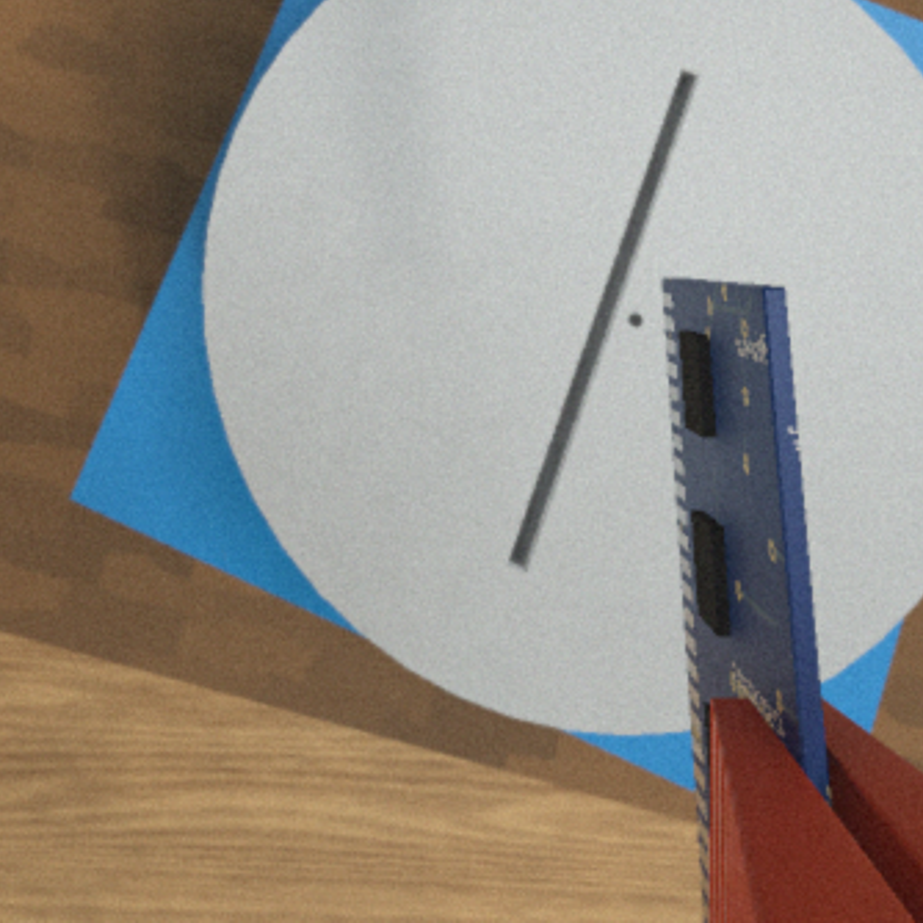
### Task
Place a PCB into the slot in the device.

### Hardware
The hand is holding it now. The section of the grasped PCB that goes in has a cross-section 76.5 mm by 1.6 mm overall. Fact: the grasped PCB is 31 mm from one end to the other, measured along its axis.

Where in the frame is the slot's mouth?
(607, 307)

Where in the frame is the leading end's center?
(700, 742)

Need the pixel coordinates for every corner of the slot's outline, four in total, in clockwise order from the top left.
(680, 74), (694, 80), (526, 561), (511, 554)

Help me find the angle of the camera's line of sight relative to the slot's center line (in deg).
13°

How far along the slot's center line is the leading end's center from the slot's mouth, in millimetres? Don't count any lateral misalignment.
Can't tell exactly when looking along the axis: roughly 61 to 82 mm. A look from the side would help.

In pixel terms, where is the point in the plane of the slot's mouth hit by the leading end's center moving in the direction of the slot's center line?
(545, 530)

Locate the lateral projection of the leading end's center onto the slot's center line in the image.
(793, 361)

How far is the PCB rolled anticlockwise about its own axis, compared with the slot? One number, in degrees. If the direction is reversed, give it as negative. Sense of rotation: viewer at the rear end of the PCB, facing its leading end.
23

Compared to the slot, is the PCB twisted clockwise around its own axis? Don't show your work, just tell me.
No

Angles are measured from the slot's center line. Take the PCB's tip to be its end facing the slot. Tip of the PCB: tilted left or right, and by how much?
Right by 2°

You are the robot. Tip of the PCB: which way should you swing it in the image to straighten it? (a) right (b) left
b

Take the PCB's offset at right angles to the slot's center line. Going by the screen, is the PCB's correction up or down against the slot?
The correction is up on the screen.

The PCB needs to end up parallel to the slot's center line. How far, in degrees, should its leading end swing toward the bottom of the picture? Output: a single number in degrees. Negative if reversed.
-1

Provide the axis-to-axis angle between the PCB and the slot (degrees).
3°
